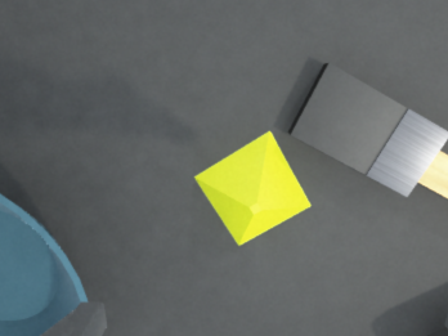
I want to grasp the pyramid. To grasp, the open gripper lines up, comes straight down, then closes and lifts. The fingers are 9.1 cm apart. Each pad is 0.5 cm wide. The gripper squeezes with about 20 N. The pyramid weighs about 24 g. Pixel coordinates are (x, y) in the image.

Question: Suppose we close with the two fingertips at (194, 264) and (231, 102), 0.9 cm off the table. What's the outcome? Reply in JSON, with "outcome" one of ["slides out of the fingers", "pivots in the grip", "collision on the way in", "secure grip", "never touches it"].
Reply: {"outcome": "slides out of the fingers"}
